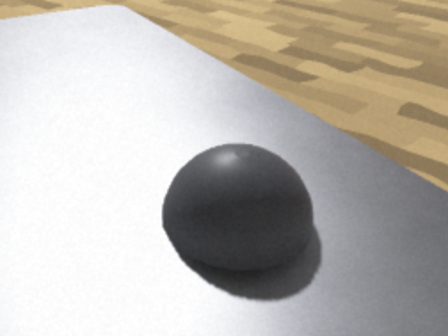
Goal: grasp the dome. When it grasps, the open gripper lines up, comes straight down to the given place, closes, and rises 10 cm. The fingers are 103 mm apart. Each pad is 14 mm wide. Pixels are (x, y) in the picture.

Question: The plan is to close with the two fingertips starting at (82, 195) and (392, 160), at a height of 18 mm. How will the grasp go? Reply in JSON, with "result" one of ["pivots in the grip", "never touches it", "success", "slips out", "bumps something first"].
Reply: {"result": "slips out"}
